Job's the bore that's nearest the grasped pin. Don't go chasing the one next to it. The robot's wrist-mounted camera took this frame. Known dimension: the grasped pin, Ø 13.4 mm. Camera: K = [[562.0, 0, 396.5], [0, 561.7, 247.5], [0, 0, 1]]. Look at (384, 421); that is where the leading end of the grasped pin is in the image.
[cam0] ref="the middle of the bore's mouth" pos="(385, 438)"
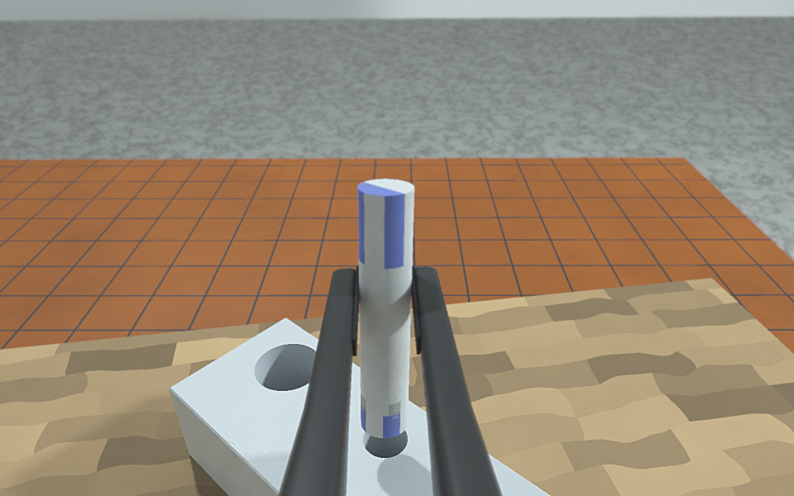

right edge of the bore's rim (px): (407, 438)
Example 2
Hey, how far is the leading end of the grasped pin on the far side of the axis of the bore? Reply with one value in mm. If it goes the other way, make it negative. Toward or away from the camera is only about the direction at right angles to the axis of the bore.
-5.5
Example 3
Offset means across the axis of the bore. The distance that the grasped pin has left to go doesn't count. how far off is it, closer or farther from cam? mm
closer, 5.5 mm
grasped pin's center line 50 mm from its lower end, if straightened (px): (380, 279)
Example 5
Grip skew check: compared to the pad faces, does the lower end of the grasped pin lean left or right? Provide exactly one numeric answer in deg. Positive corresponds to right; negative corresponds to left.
-1
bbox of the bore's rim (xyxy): [363, 421, 407, 458]
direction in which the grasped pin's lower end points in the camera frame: [-0.01, 0.92, 0.39]
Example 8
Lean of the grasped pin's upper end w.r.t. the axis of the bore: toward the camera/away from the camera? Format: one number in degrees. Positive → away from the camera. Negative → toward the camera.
9
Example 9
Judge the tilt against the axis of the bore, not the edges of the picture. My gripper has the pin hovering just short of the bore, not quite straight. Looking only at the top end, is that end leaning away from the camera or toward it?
Away from the camera.
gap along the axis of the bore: 14.2 mm
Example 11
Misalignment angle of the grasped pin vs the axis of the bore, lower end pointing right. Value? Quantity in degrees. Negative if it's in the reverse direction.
-2
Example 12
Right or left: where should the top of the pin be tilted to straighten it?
left
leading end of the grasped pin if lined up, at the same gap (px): (384, 406)
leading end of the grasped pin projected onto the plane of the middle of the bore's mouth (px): (385, 454)
